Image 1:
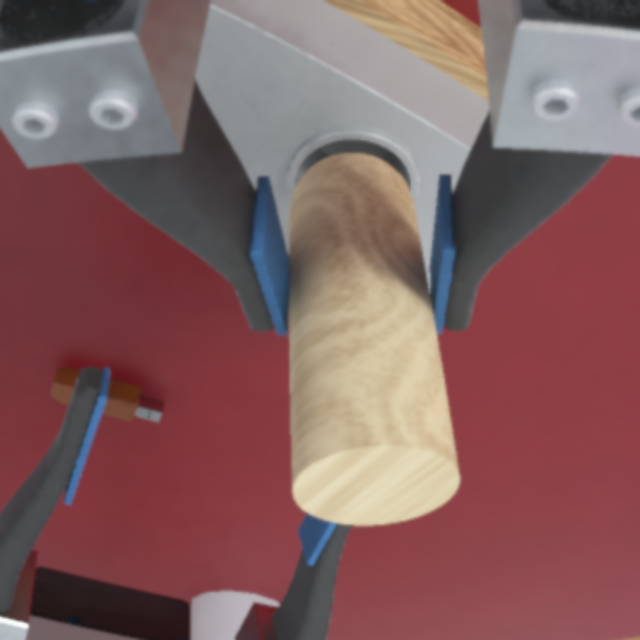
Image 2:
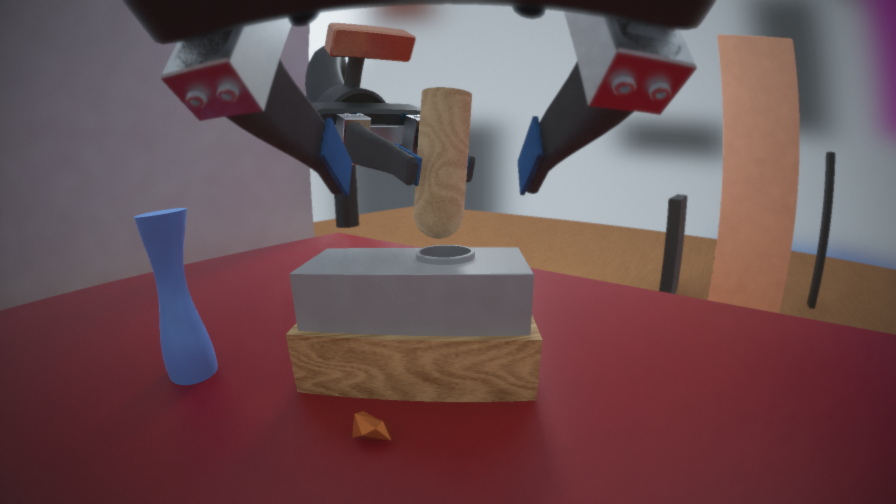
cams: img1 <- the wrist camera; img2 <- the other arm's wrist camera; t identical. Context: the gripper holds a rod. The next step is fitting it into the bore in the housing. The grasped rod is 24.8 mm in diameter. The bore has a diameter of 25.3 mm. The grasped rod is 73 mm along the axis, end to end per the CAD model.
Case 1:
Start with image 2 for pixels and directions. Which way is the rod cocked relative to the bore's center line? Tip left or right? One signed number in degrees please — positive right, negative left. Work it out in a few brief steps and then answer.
Tip at [437, 237]
50 mm back along its center line: [443, 137]
If it were straight, that would be at [435, 137]
The difference has a component of 8.8 px right
At about 2.06 px/mm, that's 8.8 / 2.06 = 4.3 mm
Its back end leans asin(4.3 / 50) = 5° that way, so its tip points left
Final answer: -5
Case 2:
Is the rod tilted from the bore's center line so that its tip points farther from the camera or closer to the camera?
closer
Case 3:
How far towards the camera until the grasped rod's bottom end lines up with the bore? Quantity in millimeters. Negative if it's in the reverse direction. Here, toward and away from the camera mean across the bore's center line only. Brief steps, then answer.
Image 2: tip at [437, 237], bore at [445, 251]
Image 1: tip at [348, 177], bore at [352, 186]
Let g be the gap along the axis, d the offset away from image 2's camera, and s the offset to the right in image 2
s ≈ -3.9 mm
In image 2 it looks 6.6 mm out along the axis: 0.97 g + 0.23 d = 6.6
In image 1 it looks -1.9 mm out along the axis: 0.62 g - 0.7 d + 0.36 s = -1.9
Solving: g = 5.5 mm, d = 5.6 mm
Final answer: +5.6
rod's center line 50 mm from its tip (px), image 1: [365, 367]
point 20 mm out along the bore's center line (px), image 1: [349, 247]
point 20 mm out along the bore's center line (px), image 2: [444, 210]
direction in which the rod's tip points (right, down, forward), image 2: [-0.07, 0.98, 0.20]
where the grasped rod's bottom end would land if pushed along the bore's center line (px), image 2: [437, 248]
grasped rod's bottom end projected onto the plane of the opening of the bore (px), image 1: [349, 161]
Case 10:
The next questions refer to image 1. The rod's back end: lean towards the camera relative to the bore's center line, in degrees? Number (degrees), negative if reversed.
-1
